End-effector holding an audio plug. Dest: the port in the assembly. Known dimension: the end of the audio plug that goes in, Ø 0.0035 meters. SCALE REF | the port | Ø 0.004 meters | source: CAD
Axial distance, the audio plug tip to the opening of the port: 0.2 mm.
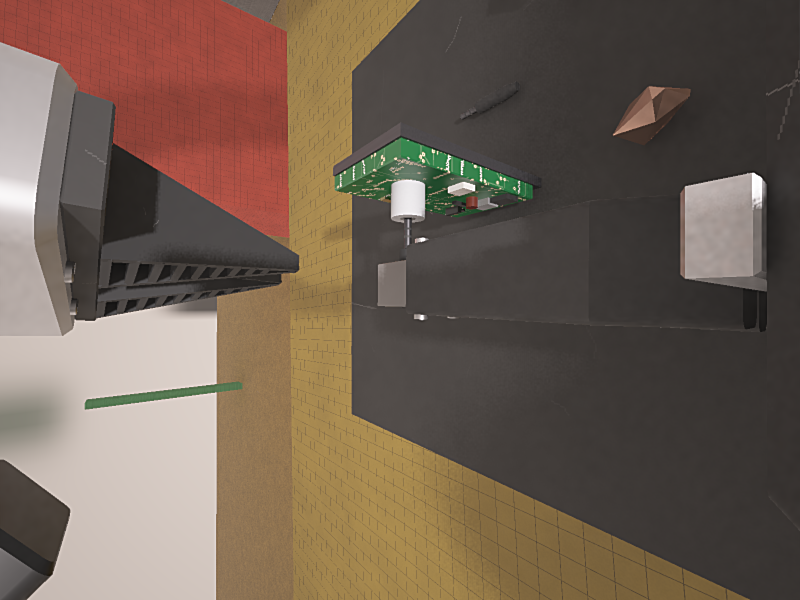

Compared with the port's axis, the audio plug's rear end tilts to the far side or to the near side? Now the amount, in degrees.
Can't tell exactly from this view: somewhere between 21 degrees to the near side and 10 degrees to the far side. A closer look or another angle would help.
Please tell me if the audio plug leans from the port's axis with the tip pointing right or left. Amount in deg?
0 degrees
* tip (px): x=407, y=219
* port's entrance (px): x=407, y=218
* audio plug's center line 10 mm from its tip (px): x=407, y=241
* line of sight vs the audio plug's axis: 77 degrees
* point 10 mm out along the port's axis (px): x=407, y=240
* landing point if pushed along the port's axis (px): x=407, y=218
